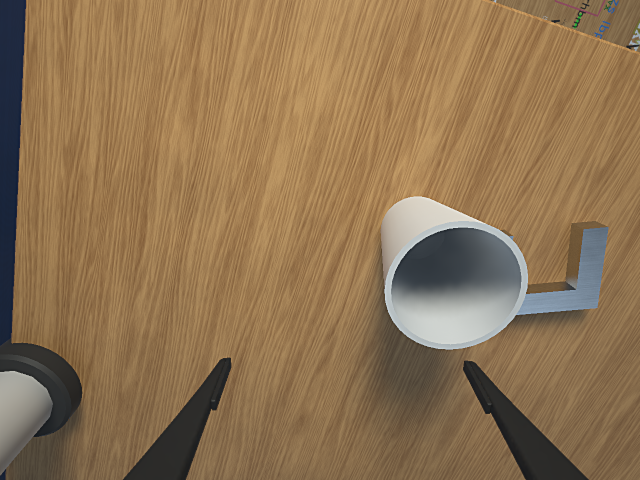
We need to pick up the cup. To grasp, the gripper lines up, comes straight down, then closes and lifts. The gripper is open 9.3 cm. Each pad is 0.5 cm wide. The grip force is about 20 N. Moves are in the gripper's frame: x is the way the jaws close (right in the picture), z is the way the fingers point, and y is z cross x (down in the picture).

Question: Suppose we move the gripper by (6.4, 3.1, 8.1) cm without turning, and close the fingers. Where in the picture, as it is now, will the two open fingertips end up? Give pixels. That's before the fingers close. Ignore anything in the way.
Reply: (366, 323) and (517, 325)

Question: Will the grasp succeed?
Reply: No

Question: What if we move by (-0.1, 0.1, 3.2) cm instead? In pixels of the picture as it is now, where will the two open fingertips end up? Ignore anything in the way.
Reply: (243, 322) and (438, 324)

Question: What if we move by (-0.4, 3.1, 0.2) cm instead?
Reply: (228, 419) and (444, 422)
